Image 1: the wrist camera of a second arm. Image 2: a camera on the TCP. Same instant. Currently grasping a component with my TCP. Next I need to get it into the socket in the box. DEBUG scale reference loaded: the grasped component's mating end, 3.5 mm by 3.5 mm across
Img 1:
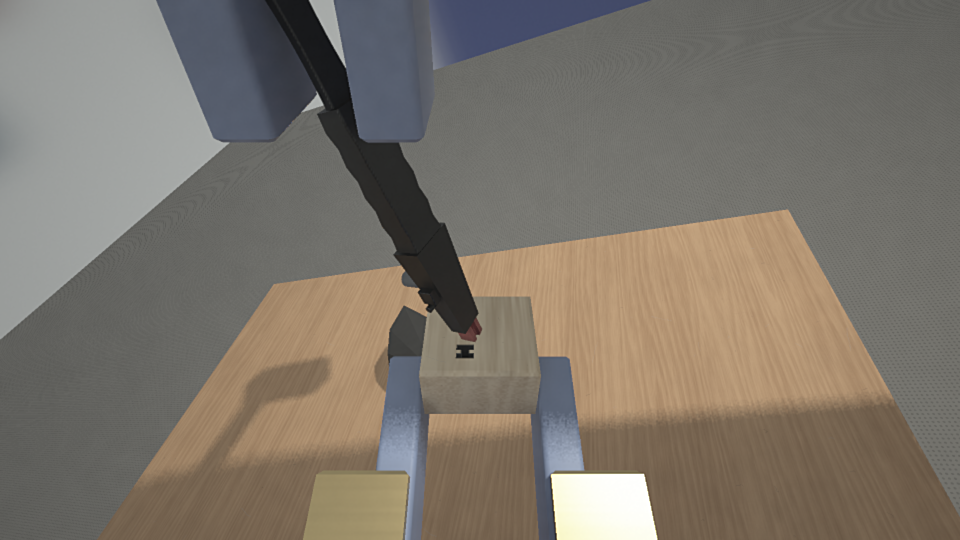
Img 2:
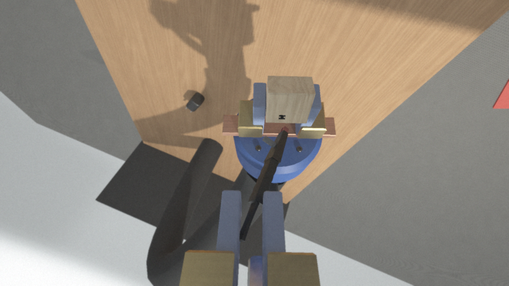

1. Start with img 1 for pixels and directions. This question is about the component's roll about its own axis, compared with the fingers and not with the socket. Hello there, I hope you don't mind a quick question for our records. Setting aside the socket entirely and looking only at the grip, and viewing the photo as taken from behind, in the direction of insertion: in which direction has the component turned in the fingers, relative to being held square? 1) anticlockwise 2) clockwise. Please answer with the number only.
2
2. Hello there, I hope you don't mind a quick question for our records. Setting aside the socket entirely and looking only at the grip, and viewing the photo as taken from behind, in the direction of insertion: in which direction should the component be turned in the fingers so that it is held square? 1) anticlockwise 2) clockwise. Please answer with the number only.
1
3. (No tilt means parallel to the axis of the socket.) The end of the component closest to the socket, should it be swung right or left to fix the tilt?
It should be swung left.
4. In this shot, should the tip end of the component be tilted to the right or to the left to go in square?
It should be tilted to the left.
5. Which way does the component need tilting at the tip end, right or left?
Left
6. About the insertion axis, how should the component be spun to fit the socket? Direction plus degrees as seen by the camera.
CCW 29°
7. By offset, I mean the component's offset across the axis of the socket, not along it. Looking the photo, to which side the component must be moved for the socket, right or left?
Left
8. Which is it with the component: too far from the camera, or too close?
Too close to the camera, 2.0 mm.
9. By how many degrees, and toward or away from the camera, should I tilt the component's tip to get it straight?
2 degrees, away from the camera.
